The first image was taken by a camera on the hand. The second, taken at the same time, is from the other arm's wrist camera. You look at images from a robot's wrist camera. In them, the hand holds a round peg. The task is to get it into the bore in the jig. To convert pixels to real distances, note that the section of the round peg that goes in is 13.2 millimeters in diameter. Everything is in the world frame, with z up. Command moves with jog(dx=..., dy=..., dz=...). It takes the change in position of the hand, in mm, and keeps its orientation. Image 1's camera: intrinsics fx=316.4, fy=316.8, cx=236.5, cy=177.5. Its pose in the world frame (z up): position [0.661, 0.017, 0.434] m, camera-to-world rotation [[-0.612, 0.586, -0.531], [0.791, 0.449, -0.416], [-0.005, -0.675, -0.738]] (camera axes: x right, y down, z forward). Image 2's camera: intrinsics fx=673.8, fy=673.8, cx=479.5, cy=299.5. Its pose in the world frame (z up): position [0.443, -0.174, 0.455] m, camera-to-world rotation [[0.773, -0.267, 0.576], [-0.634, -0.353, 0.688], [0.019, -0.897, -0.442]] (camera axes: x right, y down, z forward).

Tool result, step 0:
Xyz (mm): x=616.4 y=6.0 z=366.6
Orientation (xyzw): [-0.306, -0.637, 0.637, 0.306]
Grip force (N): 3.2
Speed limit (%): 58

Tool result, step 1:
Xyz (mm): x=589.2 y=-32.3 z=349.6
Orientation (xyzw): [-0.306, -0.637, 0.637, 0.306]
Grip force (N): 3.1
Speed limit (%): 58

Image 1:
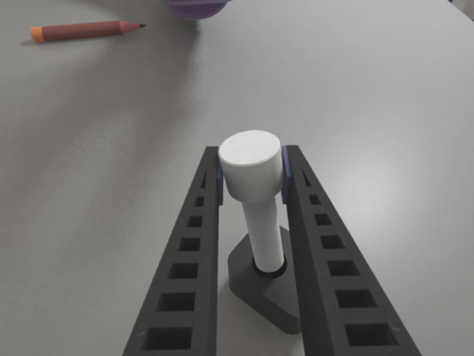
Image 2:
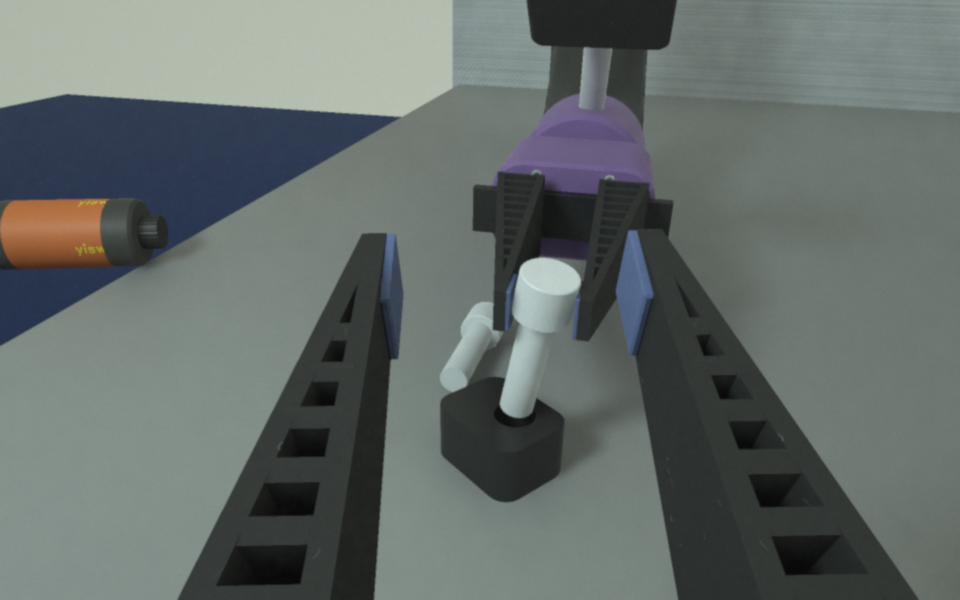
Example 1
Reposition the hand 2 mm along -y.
jog(dx=0.0, dy=-2.0, dz=0.0)
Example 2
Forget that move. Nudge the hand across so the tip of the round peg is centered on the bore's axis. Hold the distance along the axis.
jog(dx=-1.0, dy=-0.2, dz=0.0)
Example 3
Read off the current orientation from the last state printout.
[-0.306, -0.637, 0.637, 0.306]
